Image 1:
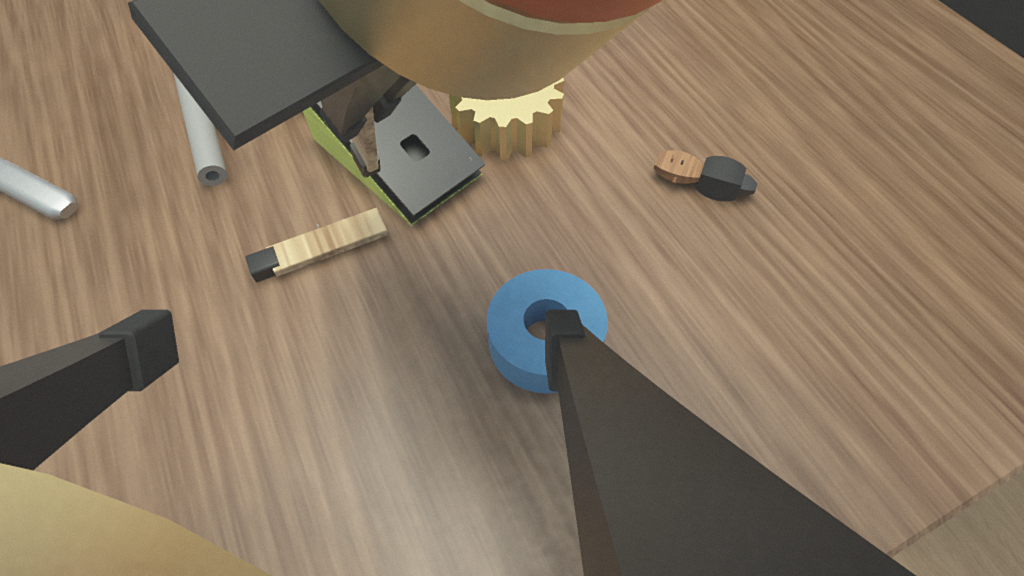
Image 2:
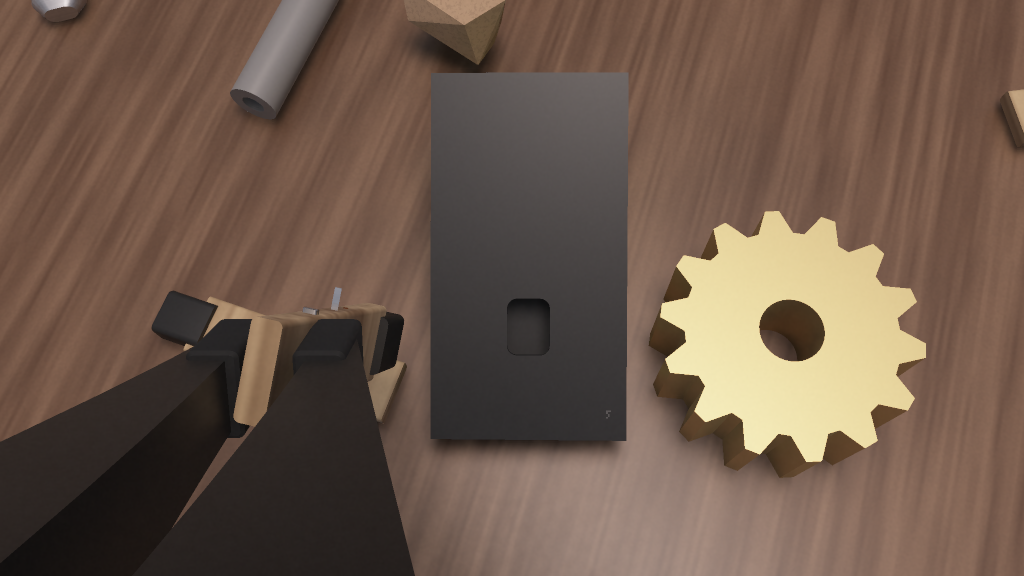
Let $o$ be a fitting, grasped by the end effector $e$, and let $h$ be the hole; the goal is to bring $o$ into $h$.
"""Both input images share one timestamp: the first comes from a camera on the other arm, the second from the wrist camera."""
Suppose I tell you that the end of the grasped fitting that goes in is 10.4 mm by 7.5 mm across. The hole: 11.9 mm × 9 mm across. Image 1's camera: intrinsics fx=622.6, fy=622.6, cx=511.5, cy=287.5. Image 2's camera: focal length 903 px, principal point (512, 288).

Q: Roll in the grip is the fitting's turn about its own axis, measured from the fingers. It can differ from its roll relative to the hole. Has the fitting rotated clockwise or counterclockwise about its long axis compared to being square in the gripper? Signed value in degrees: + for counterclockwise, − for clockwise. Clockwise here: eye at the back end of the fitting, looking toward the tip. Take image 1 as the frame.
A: -12
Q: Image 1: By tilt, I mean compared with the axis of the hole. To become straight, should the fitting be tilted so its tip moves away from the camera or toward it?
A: It should be tilted so its tip moves toward the camera.
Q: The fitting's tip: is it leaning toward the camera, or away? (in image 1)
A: away
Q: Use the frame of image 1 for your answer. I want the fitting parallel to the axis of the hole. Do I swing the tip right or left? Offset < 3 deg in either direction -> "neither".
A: left
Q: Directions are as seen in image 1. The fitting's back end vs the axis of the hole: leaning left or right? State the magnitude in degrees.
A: 4 deg left
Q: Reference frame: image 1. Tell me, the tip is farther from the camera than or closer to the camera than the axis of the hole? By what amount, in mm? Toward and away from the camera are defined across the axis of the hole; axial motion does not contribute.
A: 20.8 mm closer
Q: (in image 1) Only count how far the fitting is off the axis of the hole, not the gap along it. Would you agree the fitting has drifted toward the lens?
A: Yes
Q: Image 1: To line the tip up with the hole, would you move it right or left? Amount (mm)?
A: 18.2 mm right
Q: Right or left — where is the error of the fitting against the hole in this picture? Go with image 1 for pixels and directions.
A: Left
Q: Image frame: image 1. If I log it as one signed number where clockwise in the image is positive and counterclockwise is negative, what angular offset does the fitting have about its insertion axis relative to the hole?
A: 11°
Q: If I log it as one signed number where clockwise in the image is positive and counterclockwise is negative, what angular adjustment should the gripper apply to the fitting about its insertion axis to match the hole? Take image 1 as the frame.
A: -11°
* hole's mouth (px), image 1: (415, 147)
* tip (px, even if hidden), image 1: (366, 164)
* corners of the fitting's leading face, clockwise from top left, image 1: (352, 157), (369, 149), (381, 170), (364, 178)
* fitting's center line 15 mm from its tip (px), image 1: (364, 147)
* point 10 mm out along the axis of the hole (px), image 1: (417, 136)
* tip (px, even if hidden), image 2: (382, 338)
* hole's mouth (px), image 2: (528, 327)
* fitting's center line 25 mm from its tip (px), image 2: (339, 350)
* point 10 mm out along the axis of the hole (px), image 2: (527, 330)
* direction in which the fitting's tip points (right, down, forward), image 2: [0.14, -0.02, 0.99]
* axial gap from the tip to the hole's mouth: 18.1 mm
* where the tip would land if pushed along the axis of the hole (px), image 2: (396, 331)
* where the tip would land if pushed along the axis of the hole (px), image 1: (365, 184)
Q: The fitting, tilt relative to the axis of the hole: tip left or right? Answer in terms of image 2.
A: right
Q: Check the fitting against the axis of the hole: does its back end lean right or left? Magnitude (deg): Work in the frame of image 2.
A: 6 deg left
